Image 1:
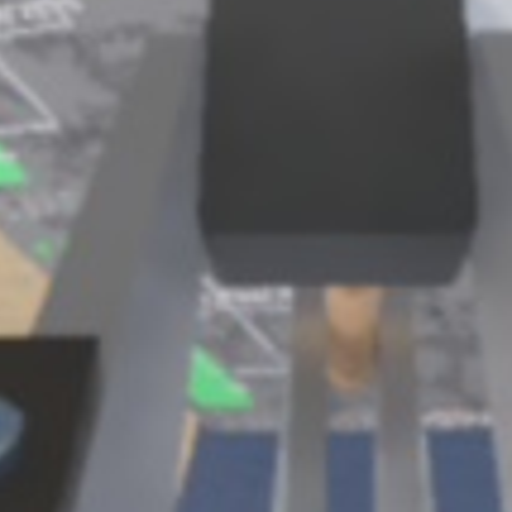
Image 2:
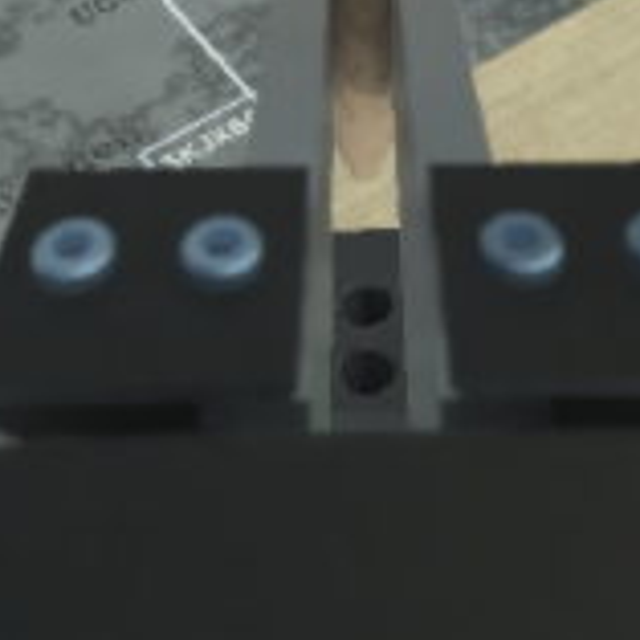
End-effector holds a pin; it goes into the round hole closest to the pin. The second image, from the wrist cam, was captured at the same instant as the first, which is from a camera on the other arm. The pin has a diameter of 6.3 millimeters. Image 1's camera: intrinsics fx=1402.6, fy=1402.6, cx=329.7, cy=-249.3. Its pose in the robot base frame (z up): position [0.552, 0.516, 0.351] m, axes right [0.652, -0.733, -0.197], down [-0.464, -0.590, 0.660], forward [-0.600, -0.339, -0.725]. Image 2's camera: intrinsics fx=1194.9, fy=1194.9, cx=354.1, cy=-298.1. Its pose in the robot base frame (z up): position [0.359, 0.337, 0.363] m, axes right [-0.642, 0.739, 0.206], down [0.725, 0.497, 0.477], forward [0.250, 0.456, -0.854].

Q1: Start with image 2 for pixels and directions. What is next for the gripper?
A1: It's lined up and straight, so guide it straight in.
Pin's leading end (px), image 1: (353, 282)
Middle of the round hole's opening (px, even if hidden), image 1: (357, 209)
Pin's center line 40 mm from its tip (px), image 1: (349, 358)
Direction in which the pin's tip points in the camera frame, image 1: [0.00, -0.57, -0.82]
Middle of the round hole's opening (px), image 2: (366, 368)
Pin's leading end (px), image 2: (363, 171)
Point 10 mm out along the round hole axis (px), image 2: (365, 299)
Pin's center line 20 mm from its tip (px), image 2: (361, 14)
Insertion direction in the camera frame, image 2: [0.01, 0.96, 0.28]
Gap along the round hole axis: 0.0275 m
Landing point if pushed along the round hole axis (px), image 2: (366, 368)
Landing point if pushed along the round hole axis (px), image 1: (357, 209)
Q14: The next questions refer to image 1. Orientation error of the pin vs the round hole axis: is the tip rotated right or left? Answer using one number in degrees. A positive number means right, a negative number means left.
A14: 0
